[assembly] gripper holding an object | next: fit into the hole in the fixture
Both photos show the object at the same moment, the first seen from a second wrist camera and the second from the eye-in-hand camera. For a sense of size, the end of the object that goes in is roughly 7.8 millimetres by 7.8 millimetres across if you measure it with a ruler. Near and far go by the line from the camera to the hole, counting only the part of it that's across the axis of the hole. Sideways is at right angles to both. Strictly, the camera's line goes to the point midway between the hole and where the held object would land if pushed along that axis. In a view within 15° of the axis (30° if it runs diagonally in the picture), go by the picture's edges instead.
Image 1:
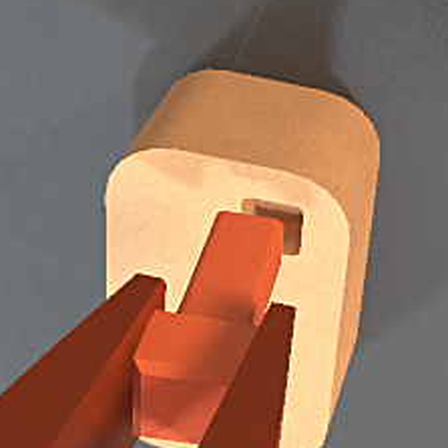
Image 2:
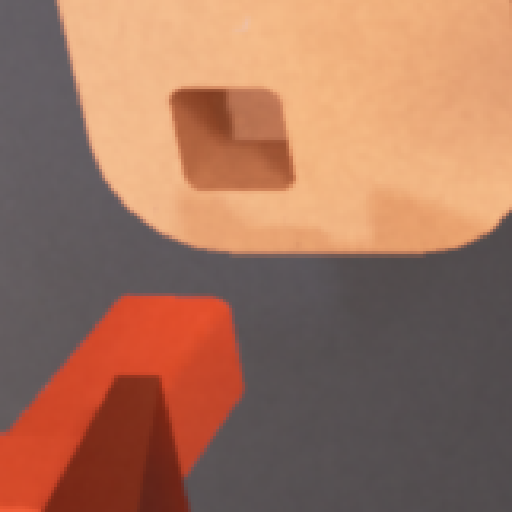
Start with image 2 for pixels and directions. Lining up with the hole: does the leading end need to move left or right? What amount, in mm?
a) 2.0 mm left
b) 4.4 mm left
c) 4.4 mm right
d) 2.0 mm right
b

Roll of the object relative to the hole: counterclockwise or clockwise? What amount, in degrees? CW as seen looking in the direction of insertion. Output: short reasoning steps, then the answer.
Across its leading end, its midline runs from [125, 344] to [238, 348]
Matched to the hole, that would run from [125, 345] to [238, 347]
So it's rolled about 1° clockwise
So: clockwise, 1 deg

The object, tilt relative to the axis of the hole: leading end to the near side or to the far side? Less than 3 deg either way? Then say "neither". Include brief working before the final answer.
If it were straight, the object would be seen about 36° from end-on
It's seen about 36° from end-on
Its tail end leans 36 - 36 = 0°
So: neither

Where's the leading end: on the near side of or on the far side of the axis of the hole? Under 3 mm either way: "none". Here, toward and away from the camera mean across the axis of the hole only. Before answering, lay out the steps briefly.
Image 2: leading end at [181, 346], hole at [232, 140]
Image 1: leading end at [249, 239], hole at [271, 227]
Let g be the gap along the axis, d the offset away from image 2's camera, and s the offset to the right in image 2
s ≈ 4.4 mm
In image 2 it looks 13.5 mm out along the axis: 0.52 g + 0.85 d - 0.02 s = 13.5
In image 1 it looks 2.4 mm out along the axis: 0.59 g - 0.76 d - 0.29 s = 2.4
Solving: g = 15.0 mm, d = 6.8 mm
So: far side

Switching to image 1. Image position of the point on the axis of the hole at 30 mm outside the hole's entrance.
[205, 370]

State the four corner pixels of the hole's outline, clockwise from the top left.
[241, 195], [304, 208], [299, 257], [238, 246]

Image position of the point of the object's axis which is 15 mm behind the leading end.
[220, 320]

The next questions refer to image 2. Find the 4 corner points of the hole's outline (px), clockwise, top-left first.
[165, 88], [279, 87], [297, 190], [186, 190]

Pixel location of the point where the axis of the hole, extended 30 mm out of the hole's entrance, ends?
[87, 360]

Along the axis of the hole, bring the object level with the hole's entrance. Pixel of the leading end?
[244, 240]

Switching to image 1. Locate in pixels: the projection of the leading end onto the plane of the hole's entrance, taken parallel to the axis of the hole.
[279, 176]
